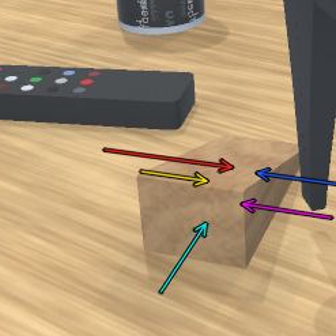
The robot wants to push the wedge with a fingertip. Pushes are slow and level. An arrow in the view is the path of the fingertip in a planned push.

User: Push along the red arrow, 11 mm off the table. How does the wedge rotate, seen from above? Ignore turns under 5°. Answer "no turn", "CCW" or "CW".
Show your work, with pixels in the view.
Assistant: The push goes from (104, 149) to (231, 167).
In the view, it goes mostly right.
The center of mass is at (222, 188).
The push's line passes above the center of mass.
Pushing right, above the center of mass, turns it clockwise.
Answer: CW
